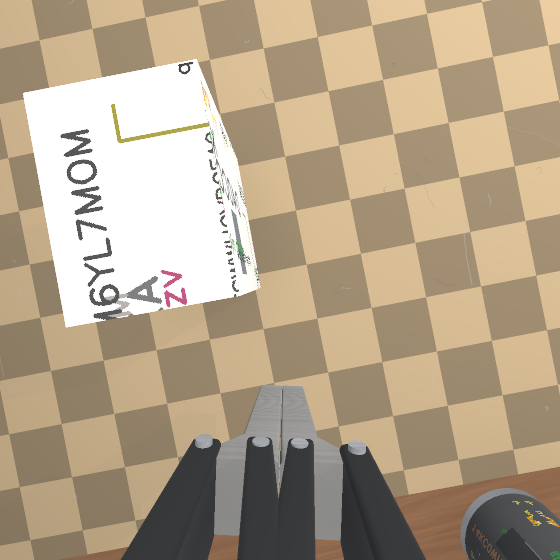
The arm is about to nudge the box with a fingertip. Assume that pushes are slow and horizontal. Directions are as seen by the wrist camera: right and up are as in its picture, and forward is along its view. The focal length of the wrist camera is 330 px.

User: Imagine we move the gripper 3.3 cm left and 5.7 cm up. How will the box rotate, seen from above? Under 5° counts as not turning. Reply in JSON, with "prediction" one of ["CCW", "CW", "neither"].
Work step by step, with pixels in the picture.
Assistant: The push goes from (281, 408) to (206, 276).
In the picture, it goes mostly up.
The center of mass is at (176, 219). Projected to the push's height, it's at (172, 216).
The push's line passes through the center of mass.
Pushing up, through the center of mass, slides it with almost no turn.
Answer: {"prediction": "neither"}
